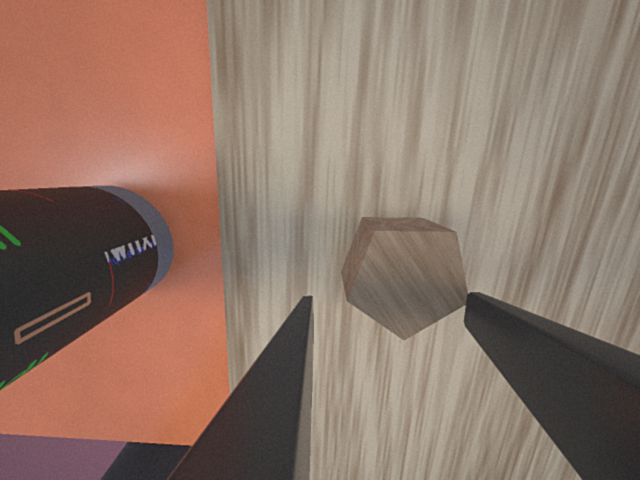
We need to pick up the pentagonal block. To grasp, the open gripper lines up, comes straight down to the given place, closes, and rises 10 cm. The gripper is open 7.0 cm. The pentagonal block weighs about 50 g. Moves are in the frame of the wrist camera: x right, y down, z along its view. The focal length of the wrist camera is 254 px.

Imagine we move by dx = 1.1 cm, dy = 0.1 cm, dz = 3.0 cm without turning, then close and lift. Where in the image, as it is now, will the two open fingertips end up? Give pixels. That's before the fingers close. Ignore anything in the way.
[333, 299] and [454, 296]

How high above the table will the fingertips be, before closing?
1.2 cm

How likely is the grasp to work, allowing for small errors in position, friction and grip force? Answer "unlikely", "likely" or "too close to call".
too close to call

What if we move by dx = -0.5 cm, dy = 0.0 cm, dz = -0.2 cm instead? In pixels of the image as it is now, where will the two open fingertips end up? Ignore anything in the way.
[303, 313] and [457, 309]

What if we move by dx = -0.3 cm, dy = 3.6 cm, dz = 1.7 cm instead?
[309, 370] and [442, 368]

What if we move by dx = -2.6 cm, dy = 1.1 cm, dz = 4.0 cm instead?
[273, 311] and [386, 308]

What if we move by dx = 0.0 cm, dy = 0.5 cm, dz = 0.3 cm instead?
[313, 319] and [461, 316]

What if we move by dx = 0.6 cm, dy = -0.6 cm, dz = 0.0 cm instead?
[326, 298] and [478, 294]

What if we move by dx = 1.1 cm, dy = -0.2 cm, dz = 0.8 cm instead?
[335, 303] and [477, 299]

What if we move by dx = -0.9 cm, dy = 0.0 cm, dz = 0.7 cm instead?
[295, 307] and [438, 304]

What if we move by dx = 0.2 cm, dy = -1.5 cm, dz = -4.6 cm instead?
[315, 303] and [565, 298]
